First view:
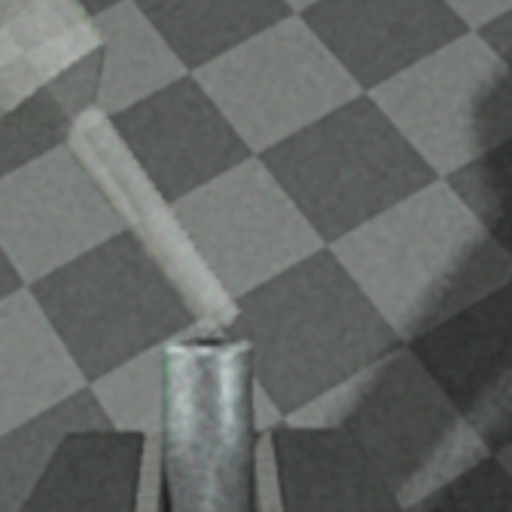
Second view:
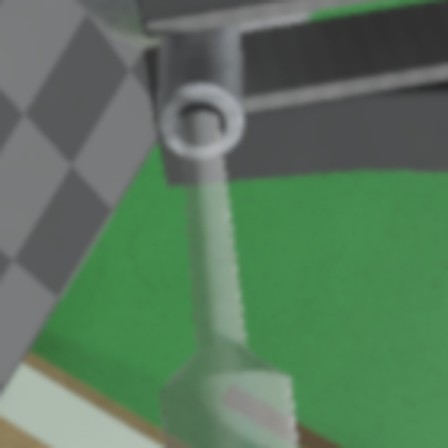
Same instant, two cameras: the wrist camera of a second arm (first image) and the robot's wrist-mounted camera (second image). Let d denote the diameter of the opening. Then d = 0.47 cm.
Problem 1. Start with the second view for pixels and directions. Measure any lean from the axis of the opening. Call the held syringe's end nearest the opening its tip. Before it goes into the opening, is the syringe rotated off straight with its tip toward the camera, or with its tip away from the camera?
It's rotated with its tip toward the camera.
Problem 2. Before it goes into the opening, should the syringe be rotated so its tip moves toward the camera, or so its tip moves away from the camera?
It should be rotated so its tip moves away from the camera.
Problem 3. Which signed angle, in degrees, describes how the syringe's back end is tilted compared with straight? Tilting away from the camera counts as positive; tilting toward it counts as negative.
+34.5°
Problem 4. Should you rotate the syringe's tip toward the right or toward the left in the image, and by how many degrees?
Toward the right, 5.4°
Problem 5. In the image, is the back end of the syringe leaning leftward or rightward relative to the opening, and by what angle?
Rightward, 5.4°
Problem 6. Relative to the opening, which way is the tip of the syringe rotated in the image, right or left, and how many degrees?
Left, 5.4 degrees
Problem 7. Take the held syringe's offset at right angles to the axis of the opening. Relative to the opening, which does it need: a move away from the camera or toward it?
away
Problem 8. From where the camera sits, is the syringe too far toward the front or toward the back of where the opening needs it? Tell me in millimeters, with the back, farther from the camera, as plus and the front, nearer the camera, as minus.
-1.5 mm
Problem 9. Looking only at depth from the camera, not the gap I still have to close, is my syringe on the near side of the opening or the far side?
It's on the near side.
